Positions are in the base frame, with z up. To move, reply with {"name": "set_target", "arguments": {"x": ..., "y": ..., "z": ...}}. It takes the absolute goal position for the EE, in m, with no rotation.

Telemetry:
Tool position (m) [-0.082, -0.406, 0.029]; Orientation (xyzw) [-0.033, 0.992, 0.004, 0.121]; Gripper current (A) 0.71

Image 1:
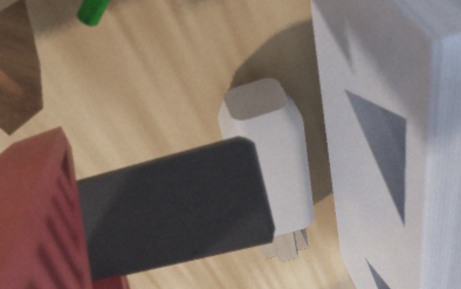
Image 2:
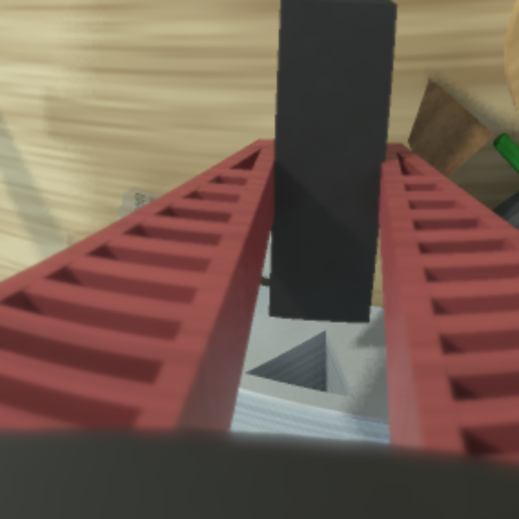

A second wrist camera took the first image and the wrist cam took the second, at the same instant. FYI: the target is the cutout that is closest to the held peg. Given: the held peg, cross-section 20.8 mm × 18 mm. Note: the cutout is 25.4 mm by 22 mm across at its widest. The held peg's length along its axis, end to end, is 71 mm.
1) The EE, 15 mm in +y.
{"name": "set_target", "arguments": {"x": -0.082, "y": -0.391, "z": 0.029}}
